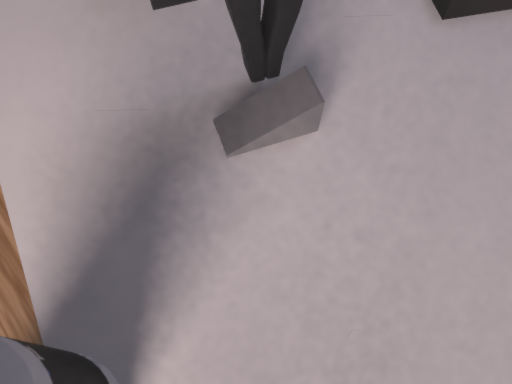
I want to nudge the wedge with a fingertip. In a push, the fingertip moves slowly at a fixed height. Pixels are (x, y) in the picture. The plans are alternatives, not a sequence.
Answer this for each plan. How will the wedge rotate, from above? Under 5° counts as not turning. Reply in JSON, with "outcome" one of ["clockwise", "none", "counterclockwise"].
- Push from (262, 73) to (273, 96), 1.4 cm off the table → {"outcome": "none"}
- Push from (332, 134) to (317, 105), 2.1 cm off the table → {"outcome": "counterclockwise"}
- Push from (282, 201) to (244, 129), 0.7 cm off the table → {"outcome": "clockwise"}
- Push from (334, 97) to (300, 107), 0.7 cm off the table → {"outcome": "none"}
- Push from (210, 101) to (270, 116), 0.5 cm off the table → {"outcome": "counterclockwise"}
